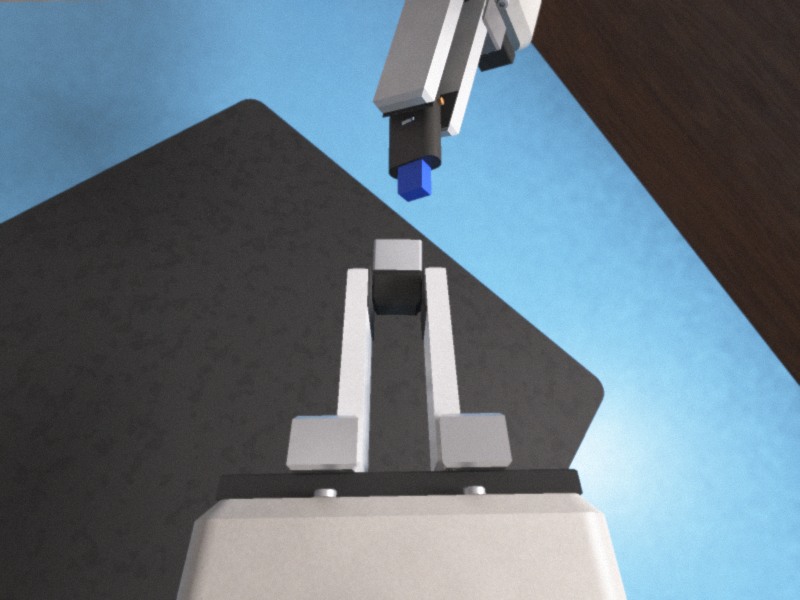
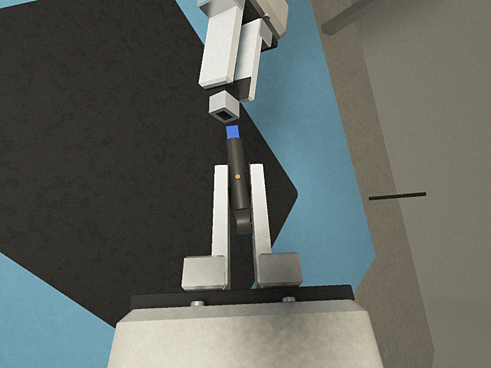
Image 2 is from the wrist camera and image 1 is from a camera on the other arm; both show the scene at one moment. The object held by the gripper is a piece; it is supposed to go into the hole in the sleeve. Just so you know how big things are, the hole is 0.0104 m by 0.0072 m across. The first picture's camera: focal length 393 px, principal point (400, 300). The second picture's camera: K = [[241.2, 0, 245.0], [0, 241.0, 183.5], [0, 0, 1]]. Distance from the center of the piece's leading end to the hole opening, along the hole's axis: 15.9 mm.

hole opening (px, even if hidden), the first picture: (397, 249)
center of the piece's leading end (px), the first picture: (414, 194)
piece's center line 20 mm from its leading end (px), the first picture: (414, 146)
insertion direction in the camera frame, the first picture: [-0.01, 0.92, -0.39]
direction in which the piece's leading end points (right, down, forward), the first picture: [-0.01, 0.97, -0.26]
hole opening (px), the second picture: (224, 115)
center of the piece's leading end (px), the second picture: (232, 129)
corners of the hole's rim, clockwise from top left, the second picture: (215, 113), (223, 110), (233, 117), (225, 120)
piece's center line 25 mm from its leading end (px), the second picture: (237, 168)
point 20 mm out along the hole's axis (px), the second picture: (223, 143)
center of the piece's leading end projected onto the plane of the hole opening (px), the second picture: (232, 106)
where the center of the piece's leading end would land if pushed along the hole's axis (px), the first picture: (414, 232)
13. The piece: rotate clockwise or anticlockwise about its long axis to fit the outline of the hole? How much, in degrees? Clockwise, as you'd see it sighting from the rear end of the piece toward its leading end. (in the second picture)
anticlockwise, 32°
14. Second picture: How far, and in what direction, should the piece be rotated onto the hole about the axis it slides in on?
32 degrees counterclockwise
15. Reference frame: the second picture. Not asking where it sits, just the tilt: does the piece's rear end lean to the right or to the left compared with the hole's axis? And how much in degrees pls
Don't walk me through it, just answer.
right, 6°
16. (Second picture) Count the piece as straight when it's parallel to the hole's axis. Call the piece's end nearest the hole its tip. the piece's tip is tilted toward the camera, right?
no
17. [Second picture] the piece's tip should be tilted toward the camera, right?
yes
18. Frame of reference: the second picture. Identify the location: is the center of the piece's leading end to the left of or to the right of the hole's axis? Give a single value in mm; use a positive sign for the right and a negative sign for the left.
5
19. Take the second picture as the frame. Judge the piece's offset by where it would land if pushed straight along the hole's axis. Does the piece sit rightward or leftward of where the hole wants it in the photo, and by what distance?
Rightward, 5 mm
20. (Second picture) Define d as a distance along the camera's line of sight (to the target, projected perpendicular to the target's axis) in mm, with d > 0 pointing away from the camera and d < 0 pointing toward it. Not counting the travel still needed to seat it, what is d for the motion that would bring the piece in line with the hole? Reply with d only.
11
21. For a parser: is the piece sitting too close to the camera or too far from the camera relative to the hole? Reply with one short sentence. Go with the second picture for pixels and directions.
It is too close to the camera.
